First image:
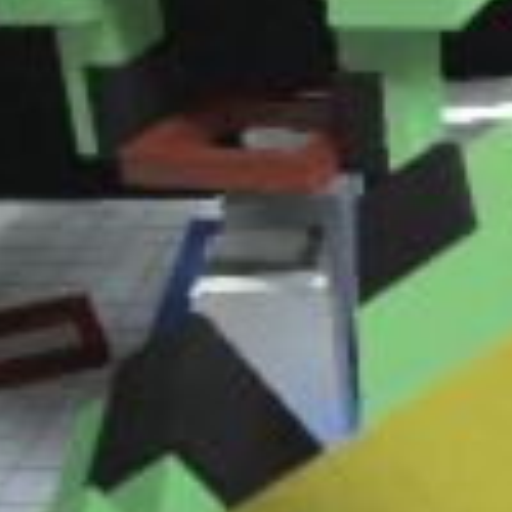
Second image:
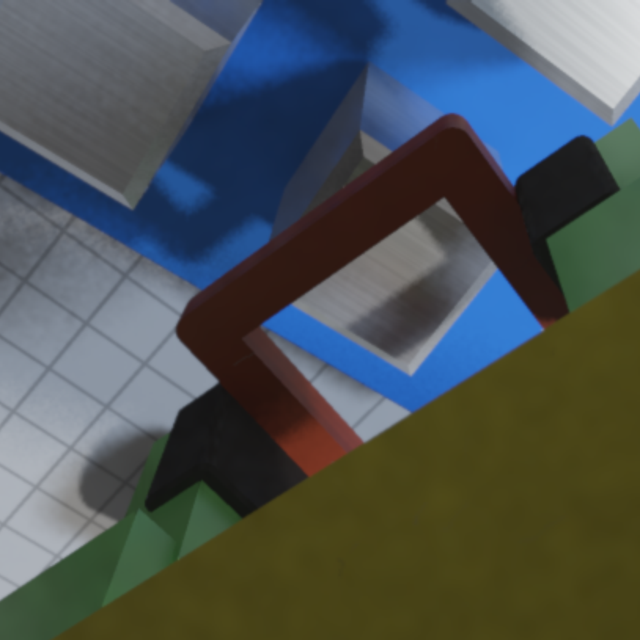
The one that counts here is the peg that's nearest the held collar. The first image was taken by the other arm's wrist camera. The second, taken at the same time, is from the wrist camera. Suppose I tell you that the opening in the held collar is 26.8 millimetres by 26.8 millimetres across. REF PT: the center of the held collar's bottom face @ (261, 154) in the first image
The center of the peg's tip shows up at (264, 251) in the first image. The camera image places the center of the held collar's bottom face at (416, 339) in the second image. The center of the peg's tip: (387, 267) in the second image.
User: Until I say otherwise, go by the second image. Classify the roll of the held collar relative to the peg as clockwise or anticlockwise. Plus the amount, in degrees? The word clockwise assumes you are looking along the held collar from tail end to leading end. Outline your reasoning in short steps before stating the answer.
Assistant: Across its leading end, its midline runs from (288, 422) to (557, 247)
Matched to the peg, that would run from (326, 452) to (519, 209)
So it's rolled about 19° clockwise
Answer: Clockwise, 19°

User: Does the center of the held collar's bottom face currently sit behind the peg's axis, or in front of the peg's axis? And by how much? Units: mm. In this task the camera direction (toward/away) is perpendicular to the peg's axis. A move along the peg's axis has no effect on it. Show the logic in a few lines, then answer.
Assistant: The second image: leading end at (416, 339), peg at (387, 267)
The first image: leading end at (261, 154), peg at (264, 251)
Let g be the gap along the axis, d the offset away from the second image's camera, and s the offset to the right in the second image
s ≈ 3.7 mm
In the second image it looks 8.0 mm out along the axis: 0.41 g + 0.91 d - 0.03 s = 8.0
In the first image it looks 17.4 mm out along the axis: 0.92 g - 0.17 d - 0.35 s = 17.4
Solving: g = 20.3 mm, d = -0.2 mm
Answer: In front, 0.2 mm

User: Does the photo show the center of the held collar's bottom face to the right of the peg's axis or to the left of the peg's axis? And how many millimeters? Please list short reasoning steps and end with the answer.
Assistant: Leading end at (416, 339), peg at (387, 267)
Gap along the axis ≈ 20.3 mm
Pushed straight on, it lands at (414, 266)
Its miss has a component of 27.8 px to the right
Scale that way ≈ 7.6 px/mm
Offset = 27.8 / 7.6 = 3.7 mm
Answer: Right, 3.7 mm
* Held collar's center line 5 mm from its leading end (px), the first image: (258, 127)
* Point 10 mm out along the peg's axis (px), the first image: (258, 202)
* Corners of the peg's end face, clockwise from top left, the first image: (216, 232), (324, 225), (316, 271), (201, 278)
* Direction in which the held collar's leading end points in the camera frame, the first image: [0.09, 0.88, 0.46]
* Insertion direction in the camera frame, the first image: [0.09, 0.87, 0.48]
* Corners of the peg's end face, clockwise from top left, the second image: (363, 156), (501, 248), (407, 366), (274, 286)
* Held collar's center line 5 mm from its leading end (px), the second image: (415, 359)
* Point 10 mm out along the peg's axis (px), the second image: (385, 300)
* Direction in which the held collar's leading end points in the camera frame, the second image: [0.01, -0.49, 0.87]
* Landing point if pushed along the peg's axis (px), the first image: (274, 256)
